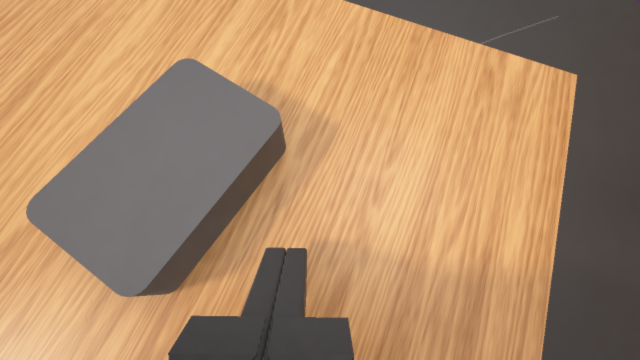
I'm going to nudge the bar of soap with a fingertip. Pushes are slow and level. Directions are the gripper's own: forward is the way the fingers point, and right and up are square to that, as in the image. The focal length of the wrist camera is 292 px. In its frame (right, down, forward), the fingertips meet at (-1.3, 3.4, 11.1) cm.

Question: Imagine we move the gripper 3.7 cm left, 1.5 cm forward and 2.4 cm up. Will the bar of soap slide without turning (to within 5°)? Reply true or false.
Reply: true

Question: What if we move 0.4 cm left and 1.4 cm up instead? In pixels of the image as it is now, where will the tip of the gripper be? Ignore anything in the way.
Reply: (276, 236)

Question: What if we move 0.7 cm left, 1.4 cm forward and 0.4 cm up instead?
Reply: (273, 244)

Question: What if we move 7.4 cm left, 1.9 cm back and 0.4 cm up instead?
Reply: (40, 288)

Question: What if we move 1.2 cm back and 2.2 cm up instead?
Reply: (282, 229)
